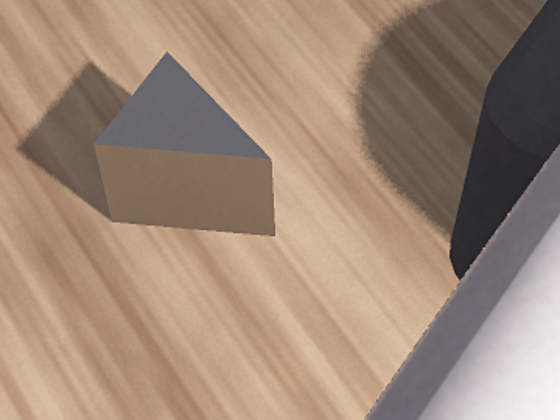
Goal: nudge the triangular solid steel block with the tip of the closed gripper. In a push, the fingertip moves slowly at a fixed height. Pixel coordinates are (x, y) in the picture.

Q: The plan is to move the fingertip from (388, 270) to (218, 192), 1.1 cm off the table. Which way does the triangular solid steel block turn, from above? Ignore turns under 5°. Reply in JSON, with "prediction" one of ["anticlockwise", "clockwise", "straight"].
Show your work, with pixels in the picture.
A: In the picture, it goes mostly left.
The center of mass is at (182, 157). Projected to the push's height, it's at (185, 176).
The push's line passes through the center of mass.
Pushing left, through the center of mass, slides it with almost no turn.
Answer: {"prediction": "straight"}
